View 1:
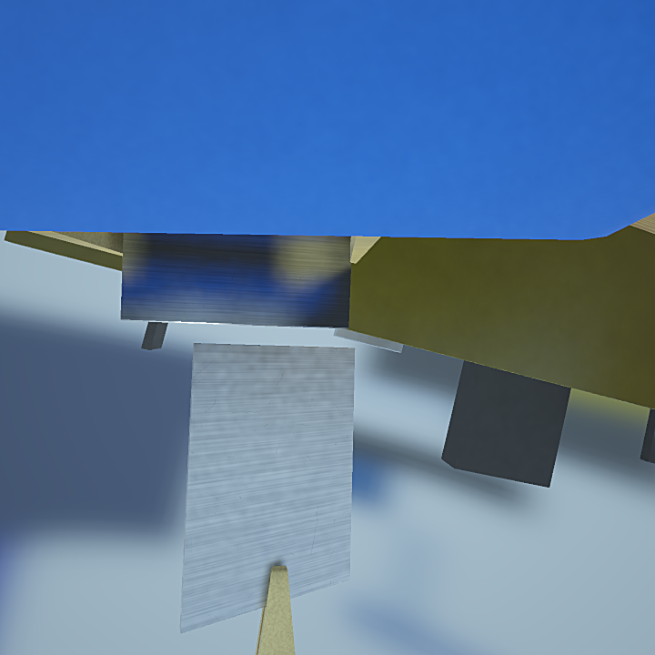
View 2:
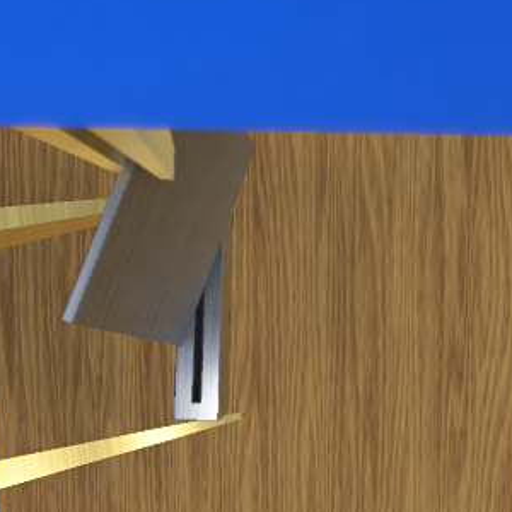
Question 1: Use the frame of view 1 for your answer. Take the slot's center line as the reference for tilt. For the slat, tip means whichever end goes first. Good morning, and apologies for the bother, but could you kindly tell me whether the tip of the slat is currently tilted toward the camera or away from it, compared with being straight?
Away

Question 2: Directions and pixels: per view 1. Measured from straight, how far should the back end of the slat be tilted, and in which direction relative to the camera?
4°, away from the camera

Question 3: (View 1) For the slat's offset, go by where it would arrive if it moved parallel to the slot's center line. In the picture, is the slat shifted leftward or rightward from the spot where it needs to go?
It's shifted rightward.

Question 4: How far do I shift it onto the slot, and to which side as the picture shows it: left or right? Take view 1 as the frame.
15.9 mm to the left

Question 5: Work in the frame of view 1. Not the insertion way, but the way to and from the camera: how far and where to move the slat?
5.8 mm closer to the camera

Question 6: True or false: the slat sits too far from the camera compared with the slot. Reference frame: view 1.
True

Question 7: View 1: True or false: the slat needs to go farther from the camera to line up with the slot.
False
